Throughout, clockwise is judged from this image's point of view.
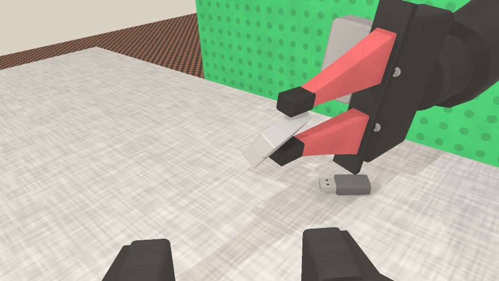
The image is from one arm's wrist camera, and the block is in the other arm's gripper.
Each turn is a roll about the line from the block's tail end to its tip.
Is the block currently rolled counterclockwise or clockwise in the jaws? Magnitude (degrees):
29° clockwise
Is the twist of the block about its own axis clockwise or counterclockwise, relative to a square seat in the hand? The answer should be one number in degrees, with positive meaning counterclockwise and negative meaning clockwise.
-29
